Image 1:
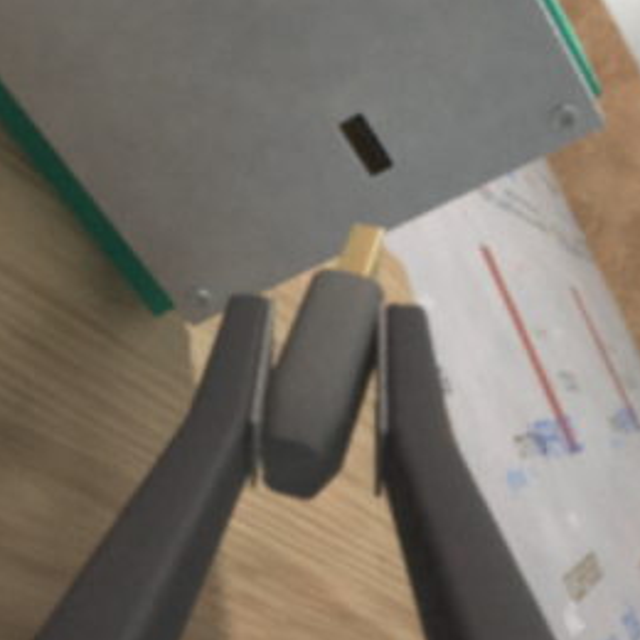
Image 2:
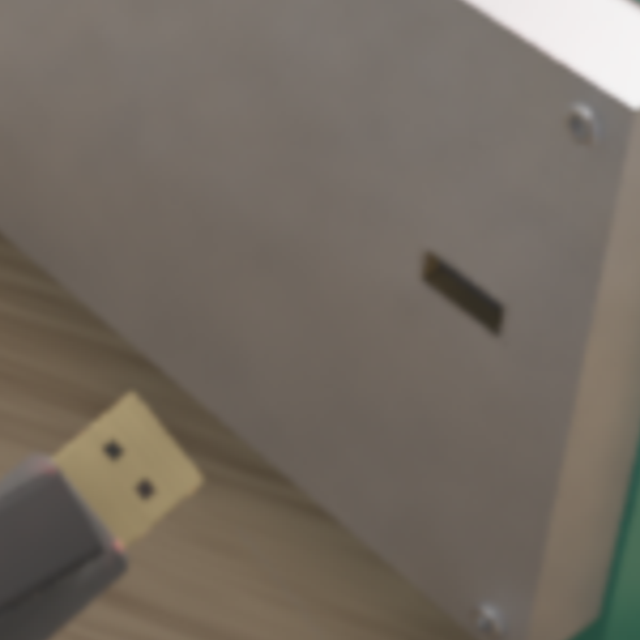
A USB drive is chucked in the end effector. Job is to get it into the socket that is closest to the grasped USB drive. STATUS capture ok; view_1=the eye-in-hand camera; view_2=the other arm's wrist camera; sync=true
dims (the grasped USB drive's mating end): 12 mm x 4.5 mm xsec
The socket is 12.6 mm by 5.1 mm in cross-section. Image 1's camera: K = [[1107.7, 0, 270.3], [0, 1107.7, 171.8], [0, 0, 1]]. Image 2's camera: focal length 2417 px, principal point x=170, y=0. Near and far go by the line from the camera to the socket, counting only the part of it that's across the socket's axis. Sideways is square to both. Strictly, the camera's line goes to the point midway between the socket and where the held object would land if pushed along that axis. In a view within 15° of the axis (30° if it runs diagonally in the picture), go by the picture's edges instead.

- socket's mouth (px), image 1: x=366, y=145
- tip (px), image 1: x=367, y=256
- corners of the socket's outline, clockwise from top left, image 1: x=336, y=124, x=360, y=111, x=395, y=165, x=371, y=177
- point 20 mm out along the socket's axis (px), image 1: x=366, y=197
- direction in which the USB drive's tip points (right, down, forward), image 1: [0.30, -0.57, 0.77]
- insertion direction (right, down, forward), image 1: [0.08, -0.46, 0.88]
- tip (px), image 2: x=164, y=439
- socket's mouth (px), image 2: x=462, y=292
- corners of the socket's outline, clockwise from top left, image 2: x=426, y=247, x=505, y=305, x=499, y=338, x=421, y=280
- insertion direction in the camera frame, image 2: [0.75, -0.35, 0.55]
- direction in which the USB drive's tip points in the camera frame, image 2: [0.73, -0.56, 0.38]
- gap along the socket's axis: 43.8 mm
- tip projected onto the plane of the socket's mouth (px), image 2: x=447, y=269
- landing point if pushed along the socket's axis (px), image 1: x=367, y=129

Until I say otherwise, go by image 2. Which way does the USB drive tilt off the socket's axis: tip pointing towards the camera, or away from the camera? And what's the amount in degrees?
towards, 13°

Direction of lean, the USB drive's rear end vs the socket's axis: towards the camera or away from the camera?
away

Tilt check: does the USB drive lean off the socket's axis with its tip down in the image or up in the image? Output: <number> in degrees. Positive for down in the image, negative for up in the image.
-9

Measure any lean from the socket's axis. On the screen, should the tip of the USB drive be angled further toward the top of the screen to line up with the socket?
No

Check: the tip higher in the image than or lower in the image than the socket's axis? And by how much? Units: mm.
higher, 3.2 mm

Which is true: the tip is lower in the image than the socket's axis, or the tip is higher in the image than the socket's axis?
higher

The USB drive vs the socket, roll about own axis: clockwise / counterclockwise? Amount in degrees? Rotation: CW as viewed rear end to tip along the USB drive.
clockwise, 33°

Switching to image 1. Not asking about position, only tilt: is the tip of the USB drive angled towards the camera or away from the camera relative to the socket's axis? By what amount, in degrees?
towards, 8°
